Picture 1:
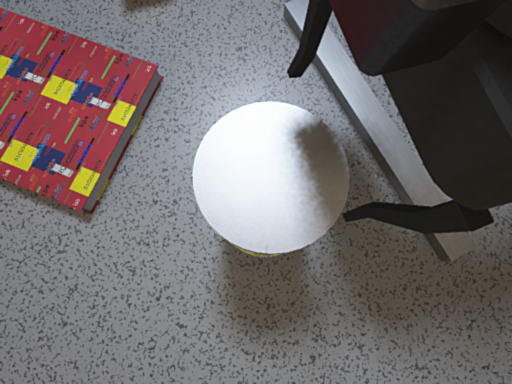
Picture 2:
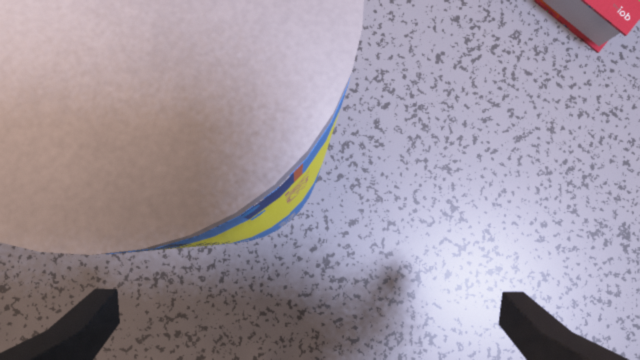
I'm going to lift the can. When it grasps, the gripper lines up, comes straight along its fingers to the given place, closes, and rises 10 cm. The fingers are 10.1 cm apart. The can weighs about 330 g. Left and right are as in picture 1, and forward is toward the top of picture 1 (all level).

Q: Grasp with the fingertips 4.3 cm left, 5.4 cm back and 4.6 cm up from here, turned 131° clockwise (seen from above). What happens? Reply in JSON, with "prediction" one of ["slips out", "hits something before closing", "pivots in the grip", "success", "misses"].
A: {"prediction": "success"}
